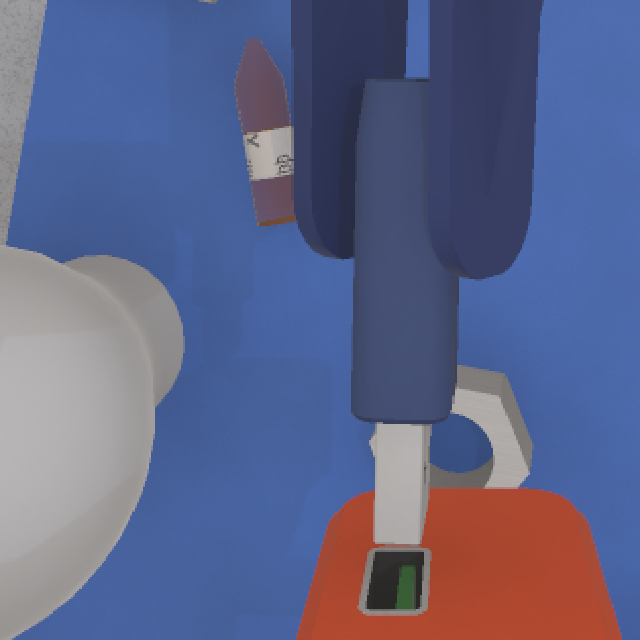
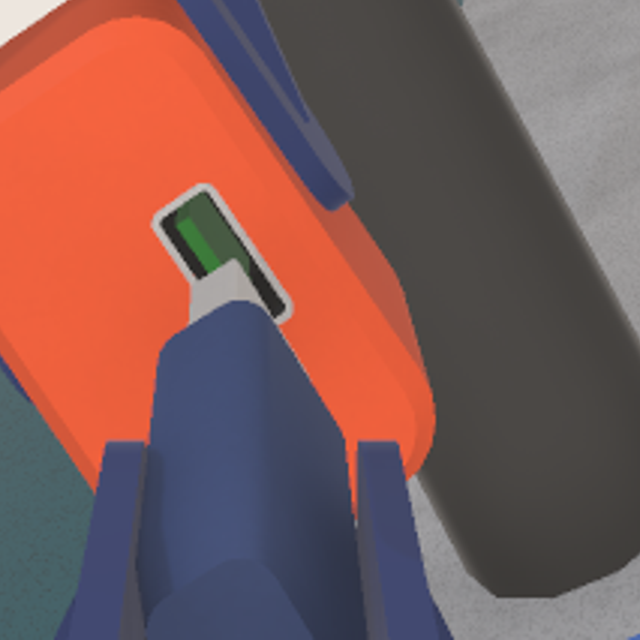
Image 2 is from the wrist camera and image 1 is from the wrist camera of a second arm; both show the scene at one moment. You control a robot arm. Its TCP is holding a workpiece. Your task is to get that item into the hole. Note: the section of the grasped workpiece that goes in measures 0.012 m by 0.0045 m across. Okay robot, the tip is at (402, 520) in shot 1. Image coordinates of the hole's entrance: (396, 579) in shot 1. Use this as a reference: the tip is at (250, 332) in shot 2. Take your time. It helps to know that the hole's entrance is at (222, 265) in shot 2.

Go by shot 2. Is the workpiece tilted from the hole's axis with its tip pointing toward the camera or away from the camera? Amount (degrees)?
0°
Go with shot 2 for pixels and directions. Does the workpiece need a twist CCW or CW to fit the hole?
It needs a 2° twist CCW.
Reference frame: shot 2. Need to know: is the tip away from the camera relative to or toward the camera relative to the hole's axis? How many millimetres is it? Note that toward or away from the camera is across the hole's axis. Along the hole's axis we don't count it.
4.1 mm away
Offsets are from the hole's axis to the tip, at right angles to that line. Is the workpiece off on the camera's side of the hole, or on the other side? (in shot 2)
the other side
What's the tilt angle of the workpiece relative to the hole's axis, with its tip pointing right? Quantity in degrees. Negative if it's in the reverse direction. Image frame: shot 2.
1
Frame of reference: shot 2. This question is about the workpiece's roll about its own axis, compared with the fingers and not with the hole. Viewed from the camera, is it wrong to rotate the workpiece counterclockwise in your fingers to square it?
Yes
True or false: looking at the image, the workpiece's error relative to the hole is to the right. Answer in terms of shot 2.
True
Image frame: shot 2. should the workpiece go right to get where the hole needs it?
no
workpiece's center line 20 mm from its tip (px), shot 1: (407, 321)
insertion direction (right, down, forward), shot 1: [0.00, 1.00, 0.01]
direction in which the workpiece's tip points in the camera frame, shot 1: [-0.02, 1.00, 0.01]
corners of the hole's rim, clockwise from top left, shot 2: (157, 221), (205, 187), (288, 309), (240, 343)
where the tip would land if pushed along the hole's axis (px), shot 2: (249, 313)
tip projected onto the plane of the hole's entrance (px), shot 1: (402, 557)
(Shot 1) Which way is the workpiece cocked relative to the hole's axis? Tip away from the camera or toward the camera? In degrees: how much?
0°
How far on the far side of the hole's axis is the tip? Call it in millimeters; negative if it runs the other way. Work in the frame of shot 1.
4.6
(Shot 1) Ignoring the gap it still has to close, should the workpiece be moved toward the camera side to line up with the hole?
Yes
